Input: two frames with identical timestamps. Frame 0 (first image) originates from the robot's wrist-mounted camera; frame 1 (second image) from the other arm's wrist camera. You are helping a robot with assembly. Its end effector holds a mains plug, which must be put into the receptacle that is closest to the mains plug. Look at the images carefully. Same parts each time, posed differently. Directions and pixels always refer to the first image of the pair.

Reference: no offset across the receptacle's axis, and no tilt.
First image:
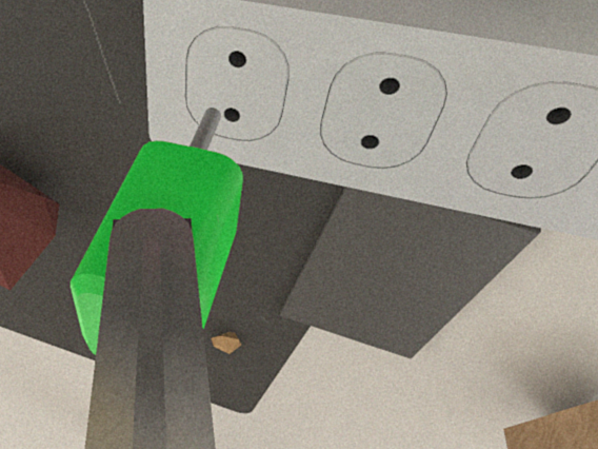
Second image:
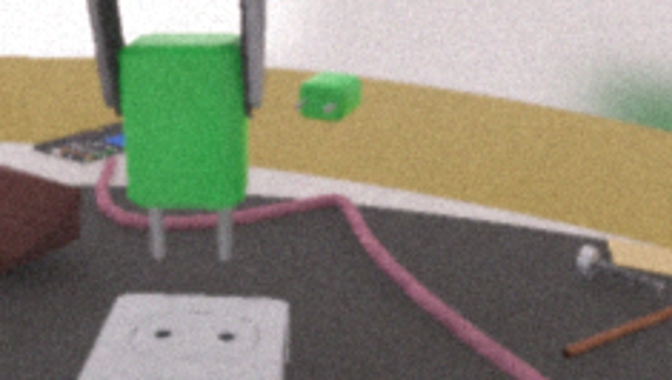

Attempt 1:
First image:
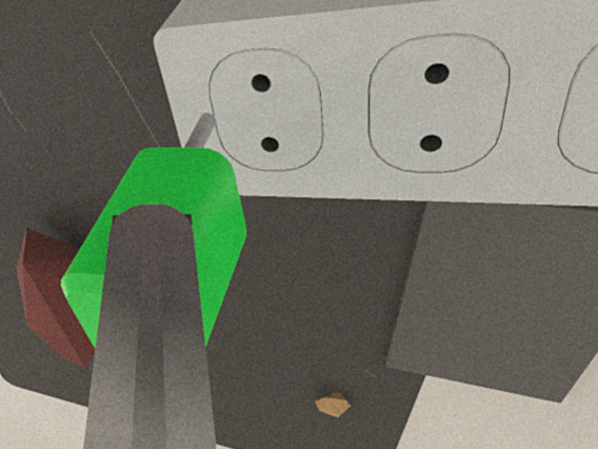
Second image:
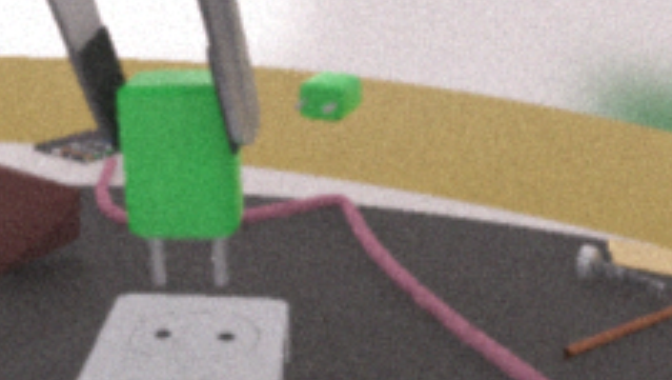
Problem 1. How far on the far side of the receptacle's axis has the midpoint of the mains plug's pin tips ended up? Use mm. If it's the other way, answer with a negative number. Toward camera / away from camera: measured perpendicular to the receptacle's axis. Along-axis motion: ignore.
8

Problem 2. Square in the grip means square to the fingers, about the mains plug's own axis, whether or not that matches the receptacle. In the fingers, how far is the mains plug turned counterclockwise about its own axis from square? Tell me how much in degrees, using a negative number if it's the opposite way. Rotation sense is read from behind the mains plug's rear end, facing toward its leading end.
15
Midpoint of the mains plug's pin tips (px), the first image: [215, 149]
